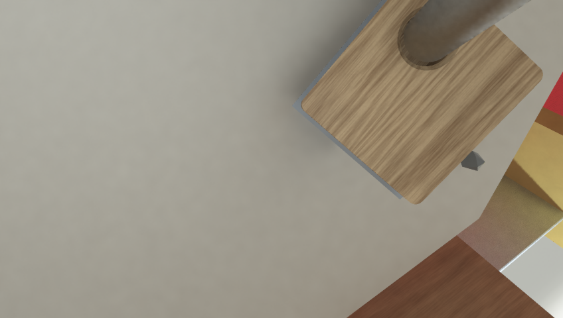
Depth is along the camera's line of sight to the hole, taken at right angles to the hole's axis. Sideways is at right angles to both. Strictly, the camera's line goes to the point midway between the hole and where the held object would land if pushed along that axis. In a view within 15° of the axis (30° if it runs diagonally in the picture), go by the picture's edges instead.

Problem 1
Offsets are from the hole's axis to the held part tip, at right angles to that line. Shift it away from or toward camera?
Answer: Away
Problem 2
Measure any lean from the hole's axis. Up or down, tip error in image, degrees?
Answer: Down 7°
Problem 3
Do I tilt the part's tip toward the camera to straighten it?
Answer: No.
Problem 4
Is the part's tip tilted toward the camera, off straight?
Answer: Yes.
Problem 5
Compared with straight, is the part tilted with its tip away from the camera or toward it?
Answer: It's tilted with its tip toward the camera.
